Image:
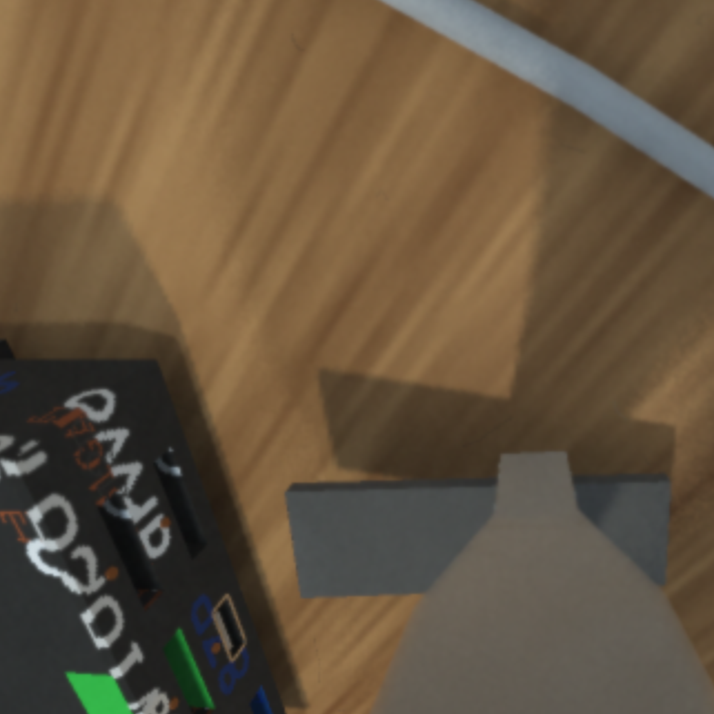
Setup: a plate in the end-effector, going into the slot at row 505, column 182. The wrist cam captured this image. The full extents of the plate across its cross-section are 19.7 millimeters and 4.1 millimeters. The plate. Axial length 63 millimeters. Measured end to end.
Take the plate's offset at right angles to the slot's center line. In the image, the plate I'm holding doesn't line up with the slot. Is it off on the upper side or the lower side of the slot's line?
lower
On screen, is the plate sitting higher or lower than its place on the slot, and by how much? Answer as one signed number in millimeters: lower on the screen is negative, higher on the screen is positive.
-5.5 mm
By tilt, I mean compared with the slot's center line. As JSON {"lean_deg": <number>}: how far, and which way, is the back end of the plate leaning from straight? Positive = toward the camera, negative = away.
{"lean_deg": -11.4}
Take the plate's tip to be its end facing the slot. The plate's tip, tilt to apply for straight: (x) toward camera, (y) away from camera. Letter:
y
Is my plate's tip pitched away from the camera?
No.
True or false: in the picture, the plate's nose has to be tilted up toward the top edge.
True
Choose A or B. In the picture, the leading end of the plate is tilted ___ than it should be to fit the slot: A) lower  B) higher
A
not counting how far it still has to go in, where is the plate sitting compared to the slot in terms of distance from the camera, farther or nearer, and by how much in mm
nearer, 3.3 mm
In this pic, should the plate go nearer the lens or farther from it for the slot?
Farther
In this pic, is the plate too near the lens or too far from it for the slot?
Too near
